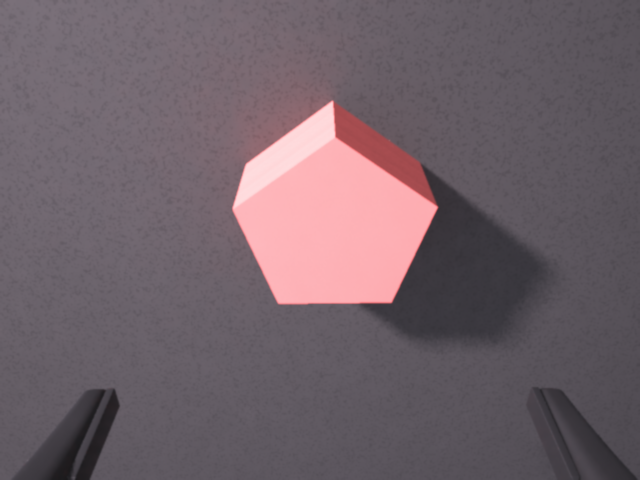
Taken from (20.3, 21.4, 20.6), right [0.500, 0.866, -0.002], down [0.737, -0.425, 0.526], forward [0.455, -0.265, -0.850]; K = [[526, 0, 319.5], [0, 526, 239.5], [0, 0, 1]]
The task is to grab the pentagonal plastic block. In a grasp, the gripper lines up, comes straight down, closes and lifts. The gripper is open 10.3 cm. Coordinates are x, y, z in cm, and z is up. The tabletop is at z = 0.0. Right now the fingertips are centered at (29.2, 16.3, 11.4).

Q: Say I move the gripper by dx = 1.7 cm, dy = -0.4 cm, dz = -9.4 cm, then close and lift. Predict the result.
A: It's held firmly, and lifts cleanly.

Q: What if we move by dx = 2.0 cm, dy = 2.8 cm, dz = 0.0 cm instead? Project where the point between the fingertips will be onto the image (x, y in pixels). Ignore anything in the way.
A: (459, 405)

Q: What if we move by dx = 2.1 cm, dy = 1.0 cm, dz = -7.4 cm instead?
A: (372, 270)

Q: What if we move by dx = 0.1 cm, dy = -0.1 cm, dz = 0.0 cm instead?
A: (320, 398)
